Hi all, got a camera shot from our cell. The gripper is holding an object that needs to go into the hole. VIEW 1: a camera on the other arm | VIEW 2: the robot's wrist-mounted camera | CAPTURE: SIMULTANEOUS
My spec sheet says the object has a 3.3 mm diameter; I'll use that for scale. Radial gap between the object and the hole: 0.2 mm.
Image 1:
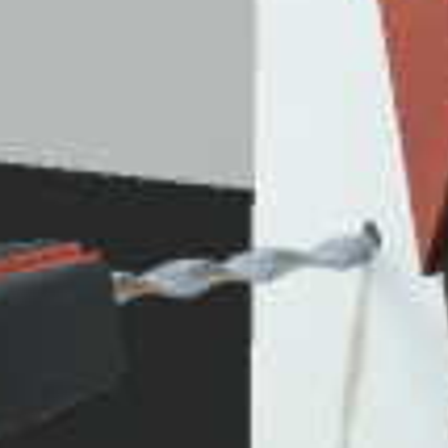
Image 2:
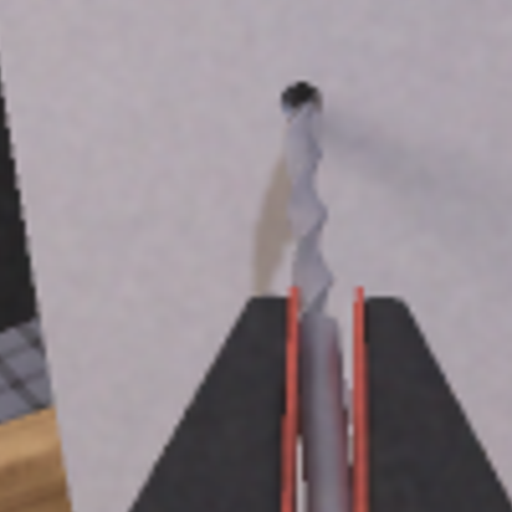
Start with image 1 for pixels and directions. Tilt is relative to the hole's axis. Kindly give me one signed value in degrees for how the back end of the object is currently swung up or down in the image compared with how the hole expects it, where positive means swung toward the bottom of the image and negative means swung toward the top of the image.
+5°
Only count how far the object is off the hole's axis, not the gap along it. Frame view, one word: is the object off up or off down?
down
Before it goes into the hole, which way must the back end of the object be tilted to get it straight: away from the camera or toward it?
The back end must be tilted 3° away from the camera.
